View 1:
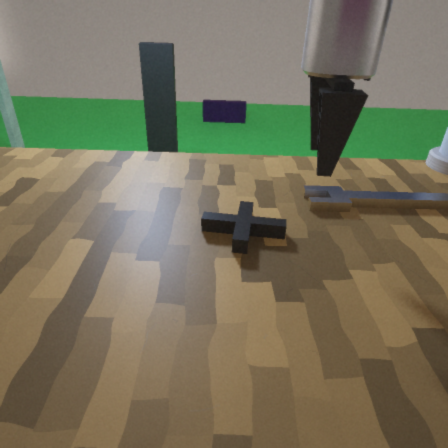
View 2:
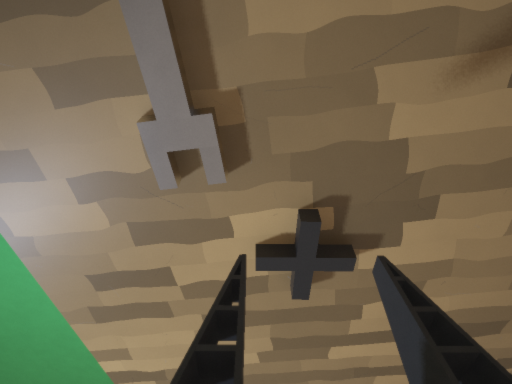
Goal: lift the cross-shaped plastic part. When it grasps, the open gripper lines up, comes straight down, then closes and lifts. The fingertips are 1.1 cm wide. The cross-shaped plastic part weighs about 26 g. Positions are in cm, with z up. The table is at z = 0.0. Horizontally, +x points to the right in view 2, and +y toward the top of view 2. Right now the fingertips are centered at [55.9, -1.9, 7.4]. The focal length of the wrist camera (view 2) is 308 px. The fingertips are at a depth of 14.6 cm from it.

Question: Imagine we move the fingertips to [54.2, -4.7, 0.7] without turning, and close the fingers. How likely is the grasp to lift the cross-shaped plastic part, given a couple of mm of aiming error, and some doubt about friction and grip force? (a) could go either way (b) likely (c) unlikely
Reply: c

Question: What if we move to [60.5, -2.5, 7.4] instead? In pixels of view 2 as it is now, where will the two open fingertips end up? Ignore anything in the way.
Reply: [340, 271] and [465, 272]

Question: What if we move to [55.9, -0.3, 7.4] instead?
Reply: [245, 238] and [381, 239]
